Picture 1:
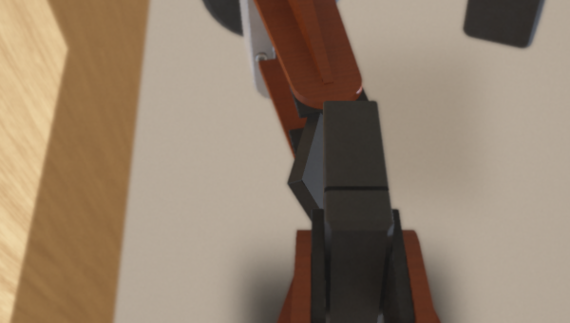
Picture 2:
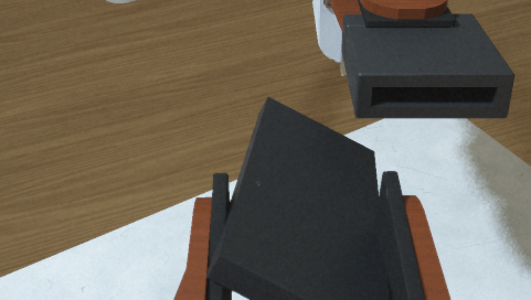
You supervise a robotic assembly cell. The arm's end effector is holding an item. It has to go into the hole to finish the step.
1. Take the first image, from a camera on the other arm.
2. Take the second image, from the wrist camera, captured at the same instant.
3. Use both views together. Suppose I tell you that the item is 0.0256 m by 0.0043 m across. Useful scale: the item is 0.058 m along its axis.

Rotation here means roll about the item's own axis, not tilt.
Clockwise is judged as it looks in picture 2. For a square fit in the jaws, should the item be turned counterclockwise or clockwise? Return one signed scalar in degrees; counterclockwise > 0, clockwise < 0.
+27.3

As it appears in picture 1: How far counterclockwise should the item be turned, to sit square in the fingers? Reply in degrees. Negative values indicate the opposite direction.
-27.3

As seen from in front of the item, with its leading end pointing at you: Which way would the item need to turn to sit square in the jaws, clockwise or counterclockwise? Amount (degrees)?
clockwise, 27.3°
